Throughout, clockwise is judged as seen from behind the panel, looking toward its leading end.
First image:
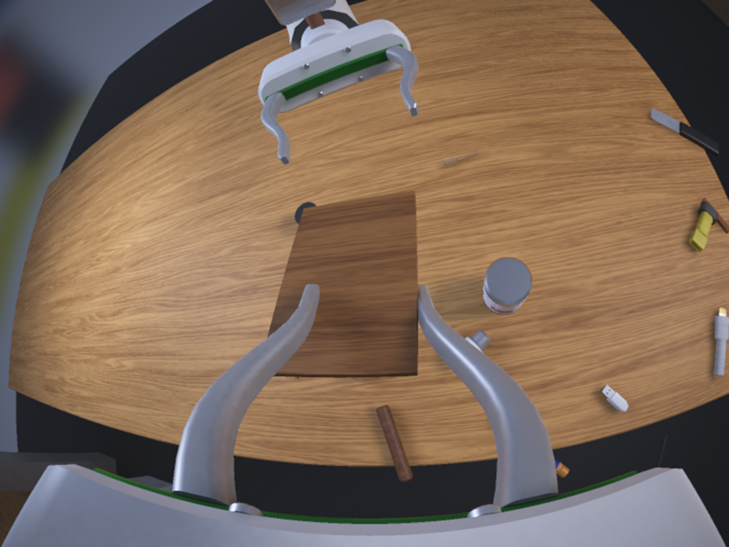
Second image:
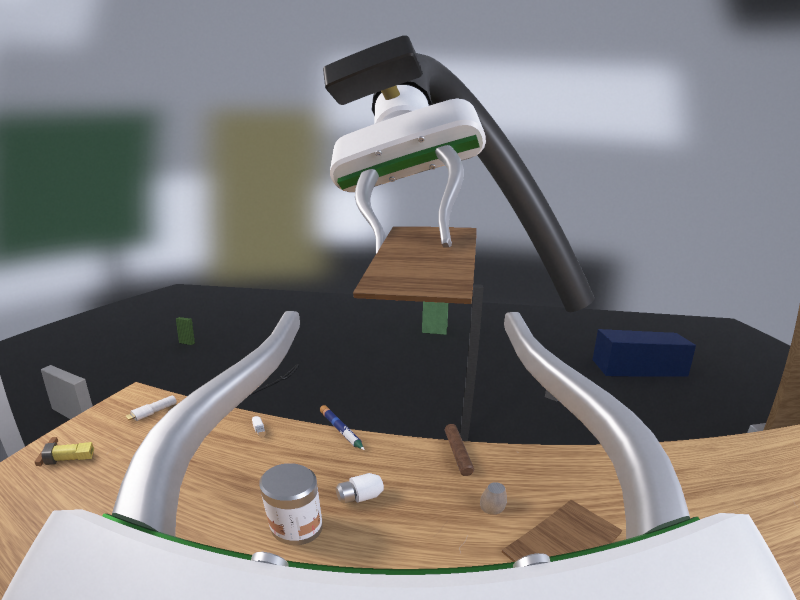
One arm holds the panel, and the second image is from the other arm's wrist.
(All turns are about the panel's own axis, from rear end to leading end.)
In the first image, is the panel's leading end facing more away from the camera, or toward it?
away
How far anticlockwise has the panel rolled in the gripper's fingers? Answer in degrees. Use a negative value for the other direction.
+15
